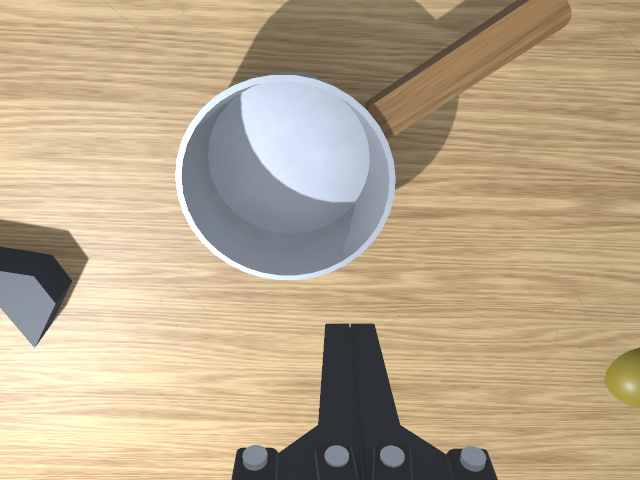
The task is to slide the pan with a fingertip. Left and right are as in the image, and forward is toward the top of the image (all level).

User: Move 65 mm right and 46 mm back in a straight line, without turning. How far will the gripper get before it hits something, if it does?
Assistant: All the way
